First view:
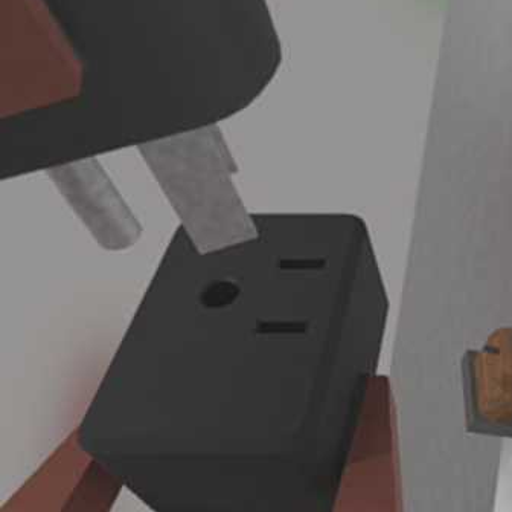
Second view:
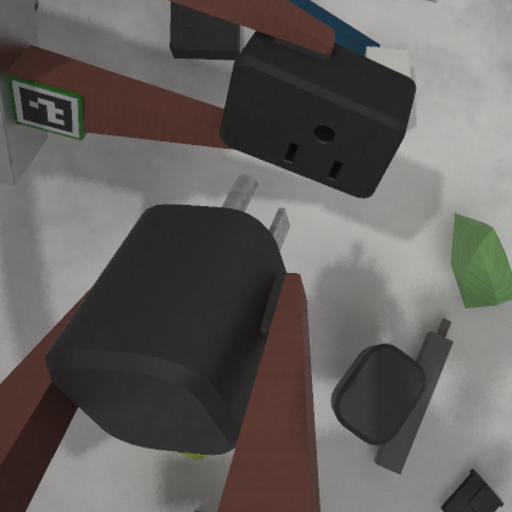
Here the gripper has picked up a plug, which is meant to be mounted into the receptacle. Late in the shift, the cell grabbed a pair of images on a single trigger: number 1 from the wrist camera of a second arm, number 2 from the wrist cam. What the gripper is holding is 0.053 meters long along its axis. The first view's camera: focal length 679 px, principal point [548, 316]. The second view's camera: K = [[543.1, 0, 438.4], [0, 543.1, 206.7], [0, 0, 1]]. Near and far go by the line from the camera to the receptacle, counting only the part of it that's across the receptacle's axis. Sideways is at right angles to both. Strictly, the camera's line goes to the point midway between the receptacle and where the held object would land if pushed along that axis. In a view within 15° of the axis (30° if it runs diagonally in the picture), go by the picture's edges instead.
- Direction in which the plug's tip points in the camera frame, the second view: [0.10, -0.70, 0.70]
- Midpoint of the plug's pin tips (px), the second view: [254, 199]
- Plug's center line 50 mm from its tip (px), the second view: [155, 399]
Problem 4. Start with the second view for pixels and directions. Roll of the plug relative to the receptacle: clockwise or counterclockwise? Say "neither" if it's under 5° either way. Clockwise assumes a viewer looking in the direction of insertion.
Counterclockwise
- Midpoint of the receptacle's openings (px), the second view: [318, 149]
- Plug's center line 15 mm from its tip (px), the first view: [109, 111]
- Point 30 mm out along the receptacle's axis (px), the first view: [172, 125]
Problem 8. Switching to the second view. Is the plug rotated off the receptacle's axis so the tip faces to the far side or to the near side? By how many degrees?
Far side, 0.5°
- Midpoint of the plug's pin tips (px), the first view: [175, 222]
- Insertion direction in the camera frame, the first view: [0.00, 0.63, 0.78]
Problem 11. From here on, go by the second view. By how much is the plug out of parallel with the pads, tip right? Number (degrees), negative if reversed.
6.3
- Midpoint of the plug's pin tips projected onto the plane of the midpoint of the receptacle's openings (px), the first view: [246, 341]
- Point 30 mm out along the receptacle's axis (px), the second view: [284, 232]
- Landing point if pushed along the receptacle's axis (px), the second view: [284, 138]
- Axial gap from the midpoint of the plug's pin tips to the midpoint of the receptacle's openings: 23.3 mm
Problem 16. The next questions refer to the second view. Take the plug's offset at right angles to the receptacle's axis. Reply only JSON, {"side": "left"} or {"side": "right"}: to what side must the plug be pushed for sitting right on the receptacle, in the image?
{"side": "right"}
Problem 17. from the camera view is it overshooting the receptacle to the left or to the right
to the left
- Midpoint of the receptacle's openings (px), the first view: [258, 292]
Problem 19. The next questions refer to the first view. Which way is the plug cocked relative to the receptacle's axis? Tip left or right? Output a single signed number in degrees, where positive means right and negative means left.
0.5
